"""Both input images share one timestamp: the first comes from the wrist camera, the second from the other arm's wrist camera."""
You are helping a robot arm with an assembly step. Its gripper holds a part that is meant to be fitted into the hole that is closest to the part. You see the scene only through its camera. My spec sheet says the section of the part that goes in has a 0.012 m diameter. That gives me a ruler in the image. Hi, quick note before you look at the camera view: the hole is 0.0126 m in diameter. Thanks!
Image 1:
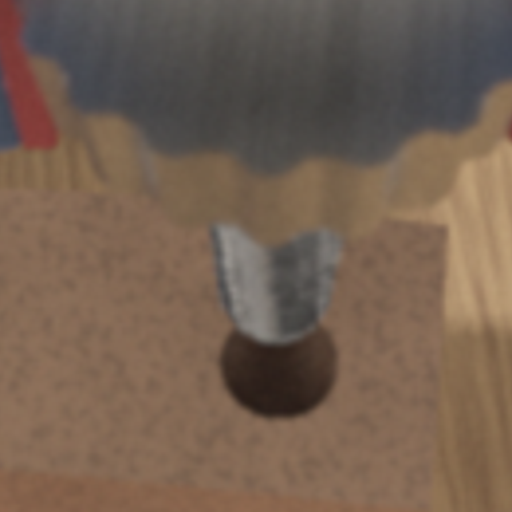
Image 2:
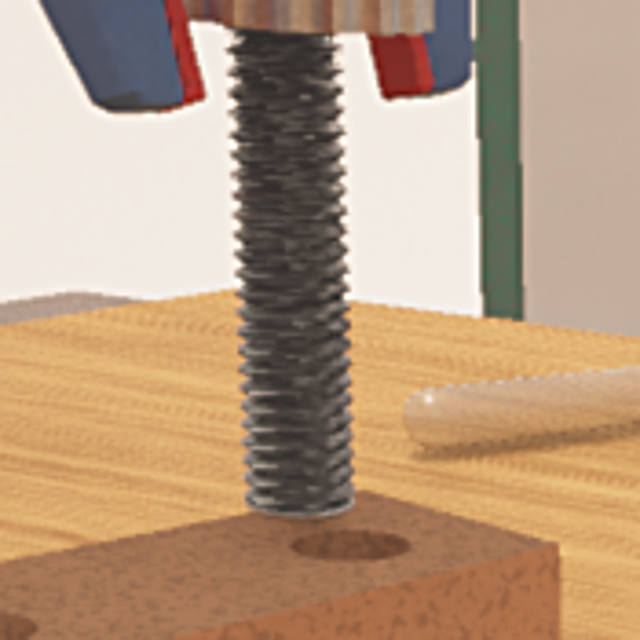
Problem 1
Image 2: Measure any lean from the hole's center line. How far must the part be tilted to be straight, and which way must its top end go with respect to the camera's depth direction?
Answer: 2 degrees, top end away from the camera

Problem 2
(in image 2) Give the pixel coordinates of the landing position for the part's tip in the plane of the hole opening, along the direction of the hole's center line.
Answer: (302, 535)

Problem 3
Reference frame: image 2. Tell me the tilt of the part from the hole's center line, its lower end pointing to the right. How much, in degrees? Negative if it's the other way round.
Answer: -1

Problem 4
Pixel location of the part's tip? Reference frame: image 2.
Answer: (300, 506)

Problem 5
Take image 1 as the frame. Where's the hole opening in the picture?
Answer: (279, 362)

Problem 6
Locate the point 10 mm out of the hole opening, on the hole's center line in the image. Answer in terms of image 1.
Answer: (281, 330)

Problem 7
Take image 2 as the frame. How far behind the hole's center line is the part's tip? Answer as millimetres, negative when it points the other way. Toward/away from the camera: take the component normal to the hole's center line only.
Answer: 4.7

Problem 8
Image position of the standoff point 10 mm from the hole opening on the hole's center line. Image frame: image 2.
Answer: (347, 452)

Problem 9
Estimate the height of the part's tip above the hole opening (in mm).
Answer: 3.1 mm

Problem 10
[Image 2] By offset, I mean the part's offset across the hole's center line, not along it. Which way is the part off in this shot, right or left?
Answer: It's off to the left.

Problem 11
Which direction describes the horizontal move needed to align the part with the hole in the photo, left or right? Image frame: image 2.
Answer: Right

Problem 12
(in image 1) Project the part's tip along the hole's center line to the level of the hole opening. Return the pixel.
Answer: (274, 301)

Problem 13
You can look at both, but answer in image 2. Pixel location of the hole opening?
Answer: (352, 545)

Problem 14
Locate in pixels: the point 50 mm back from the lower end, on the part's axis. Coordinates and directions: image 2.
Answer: (283, 3)

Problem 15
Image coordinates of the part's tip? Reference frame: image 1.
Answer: (275, 290)

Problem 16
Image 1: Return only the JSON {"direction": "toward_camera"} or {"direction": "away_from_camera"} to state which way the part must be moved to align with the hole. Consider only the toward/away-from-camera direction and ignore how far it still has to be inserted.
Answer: {"direction": "toward_camera"}

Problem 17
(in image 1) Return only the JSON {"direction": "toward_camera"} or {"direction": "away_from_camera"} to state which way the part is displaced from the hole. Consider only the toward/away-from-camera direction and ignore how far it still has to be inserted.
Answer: {"direction": "away_from_camera"}

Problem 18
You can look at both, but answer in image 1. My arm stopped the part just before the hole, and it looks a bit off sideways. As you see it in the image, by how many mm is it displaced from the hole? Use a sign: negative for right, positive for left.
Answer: +0.9 mm

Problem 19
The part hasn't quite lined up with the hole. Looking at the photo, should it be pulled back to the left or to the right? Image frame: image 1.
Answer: It should be pulled back to the right.
